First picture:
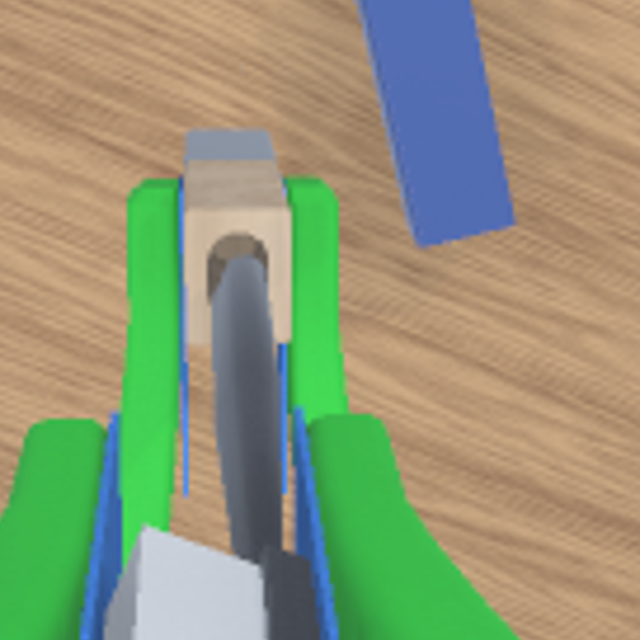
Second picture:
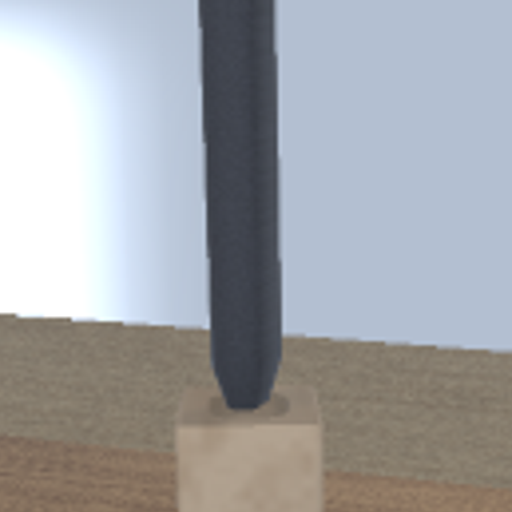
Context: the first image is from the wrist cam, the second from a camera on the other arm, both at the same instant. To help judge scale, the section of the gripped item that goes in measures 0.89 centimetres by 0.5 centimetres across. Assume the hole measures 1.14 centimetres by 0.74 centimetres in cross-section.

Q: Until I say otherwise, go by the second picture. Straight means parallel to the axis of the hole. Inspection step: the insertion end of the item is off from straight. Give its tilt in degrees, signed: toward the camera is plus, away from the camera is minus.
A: -2°
